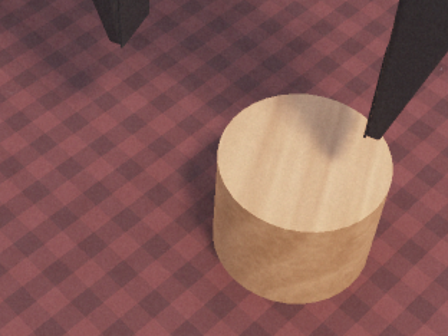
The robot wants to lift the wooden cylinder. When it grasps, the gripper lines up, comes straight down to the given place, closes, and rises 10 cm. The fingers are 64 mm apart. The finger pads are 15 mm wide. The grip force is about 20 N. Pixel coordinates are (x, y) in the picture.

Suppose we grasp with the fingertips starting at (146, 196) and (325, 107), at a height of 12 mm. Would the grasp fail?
Yes
